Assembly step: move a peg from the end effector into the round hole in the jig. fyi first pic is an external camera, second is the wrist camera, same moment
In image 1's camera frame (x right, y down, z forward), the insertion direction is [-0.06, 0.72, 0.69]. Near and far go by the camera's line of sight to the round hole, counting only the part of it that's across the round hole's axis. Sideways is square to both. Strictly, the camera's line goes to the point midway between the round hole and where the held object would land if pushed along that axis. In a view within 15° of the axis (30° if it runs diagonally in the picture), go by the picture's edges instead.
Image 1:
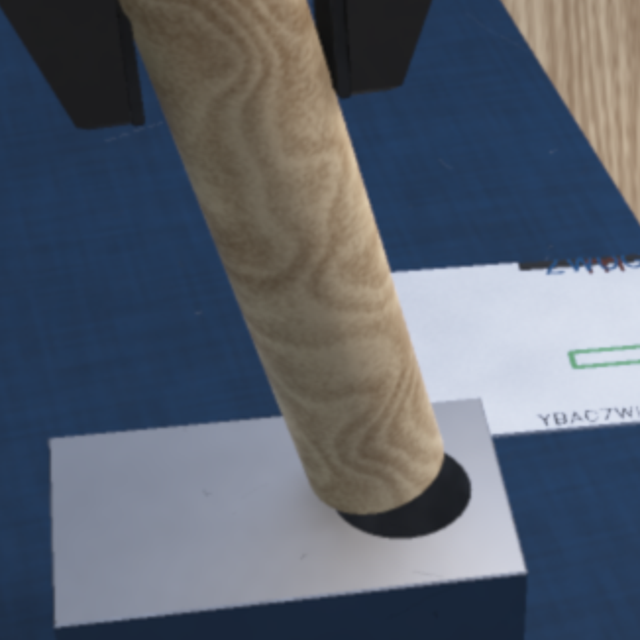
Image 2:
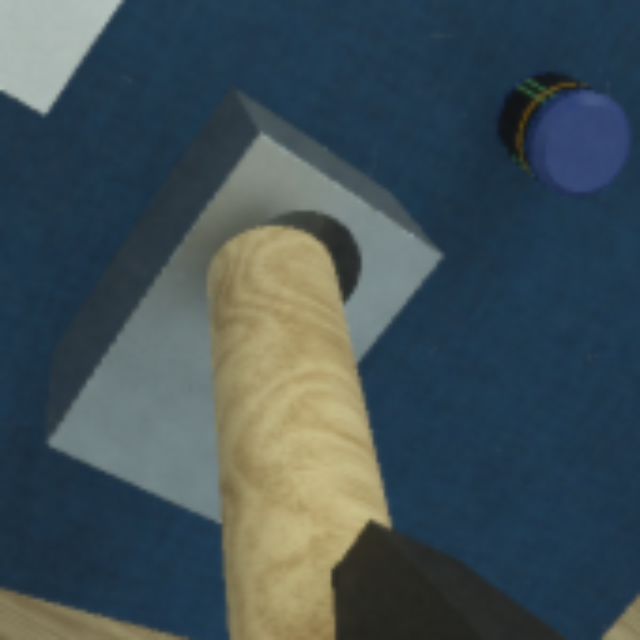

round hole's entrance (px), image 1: (400, 489)
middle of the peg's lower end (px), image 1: (375, 460)
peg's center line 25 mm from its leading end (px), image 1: (338, 353)
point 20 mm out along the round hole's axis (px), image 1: (399, 395)
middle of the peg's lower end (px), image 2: (271, 279)
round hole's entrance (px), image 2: (299, 270)
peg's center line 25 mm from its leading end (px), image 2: (284, 374)
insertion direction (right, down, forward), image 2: [-0.20, -0.53, 0.82]
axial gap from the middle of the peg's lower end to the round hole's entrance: 3 mm
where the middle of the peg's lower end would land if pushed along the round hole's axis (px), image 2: (268, 273)
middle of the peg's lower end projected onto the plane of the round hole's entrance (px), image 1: (376, 473)
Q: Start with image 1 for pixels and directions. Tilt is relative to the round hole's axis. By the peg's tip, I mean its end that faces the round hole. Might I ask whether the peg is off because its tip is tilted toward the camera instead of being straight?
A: No
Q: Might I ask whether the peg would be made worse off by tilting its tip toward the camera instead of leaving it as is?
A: No
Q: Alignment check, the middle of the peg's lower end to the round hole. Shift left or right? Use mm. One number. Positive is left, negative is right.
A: -4
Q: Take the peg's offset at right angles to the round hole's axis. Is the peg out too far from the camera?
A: Yes
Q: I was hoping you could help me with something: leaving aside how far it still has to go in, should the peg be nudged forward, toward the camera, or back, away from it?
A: forward
